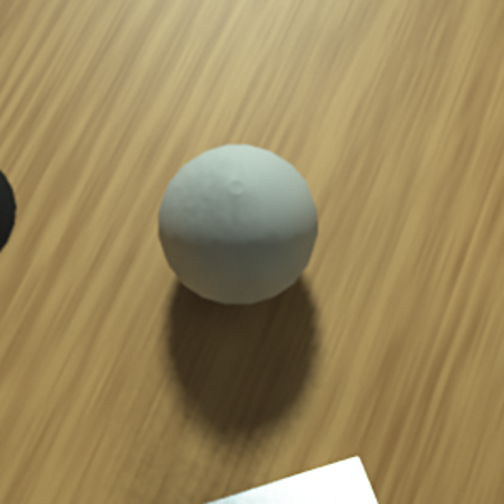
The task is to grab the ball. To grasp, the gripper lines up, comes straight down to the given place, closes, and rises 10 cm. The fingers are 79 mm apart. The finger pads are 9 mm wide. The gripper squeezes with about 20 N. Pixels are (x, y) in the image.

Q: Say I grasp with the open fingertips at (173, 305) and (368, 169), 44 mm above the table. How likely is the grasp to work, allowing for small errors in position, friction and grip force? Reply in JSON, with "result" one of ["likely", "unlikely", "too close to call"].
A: {"result": "unlikely"}
